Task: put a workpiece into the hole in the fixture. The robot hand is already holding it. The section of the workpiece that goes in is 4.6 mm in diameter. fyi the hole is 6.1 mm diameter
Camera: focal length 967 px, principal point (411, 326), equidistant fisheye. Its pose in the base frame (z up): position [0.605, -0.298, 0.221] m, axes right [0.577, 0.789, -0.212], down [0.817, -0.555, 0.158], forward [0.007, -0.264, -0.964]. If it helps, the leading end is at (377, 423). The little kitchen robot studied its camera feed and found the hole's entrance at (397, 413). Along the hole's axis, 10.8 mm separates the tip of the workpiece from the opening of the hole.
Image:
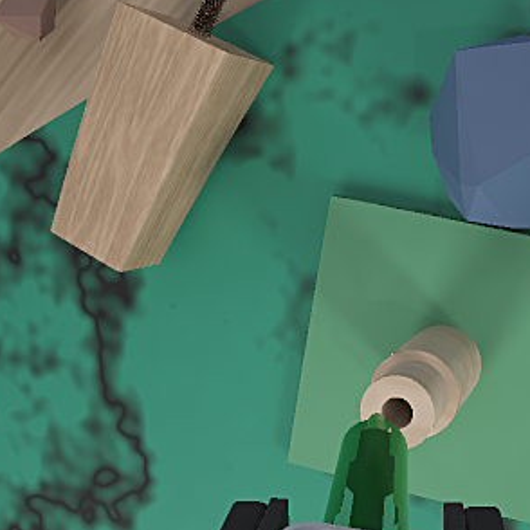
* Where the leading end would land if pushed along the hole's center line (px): (391, 408)
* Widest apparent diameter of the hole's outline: 33 px
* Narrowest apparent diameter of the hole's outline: 31 px
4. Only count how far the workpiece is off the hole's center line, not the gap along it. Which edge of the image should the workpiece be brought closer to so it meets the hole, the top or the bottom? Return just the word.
bottom
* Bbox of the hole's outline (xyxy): [381, 397, 413, 428]
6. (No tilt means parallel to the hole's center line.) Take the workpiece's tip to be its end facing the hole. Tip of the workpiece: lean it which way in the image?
Right
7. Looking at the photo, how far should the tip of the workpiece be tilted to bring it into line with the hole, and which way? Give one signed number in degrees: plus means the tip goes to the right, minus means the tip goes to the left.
12.4°
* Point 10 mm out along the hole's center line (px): (384, 426)
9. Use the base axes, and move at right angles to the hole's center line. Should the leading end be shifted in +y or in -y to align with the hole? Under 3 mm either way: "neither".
neither
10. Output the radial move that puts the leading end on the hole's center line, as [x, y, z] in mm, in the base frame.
[1.3, 0.3, 0.0]
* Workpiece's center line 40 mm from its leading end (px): (368, 500)
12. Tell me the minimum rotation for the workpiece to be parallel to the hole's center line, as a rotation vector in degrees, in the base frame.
[10, -8, 0]
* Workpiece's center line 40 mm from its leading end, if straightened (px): (306, 496)
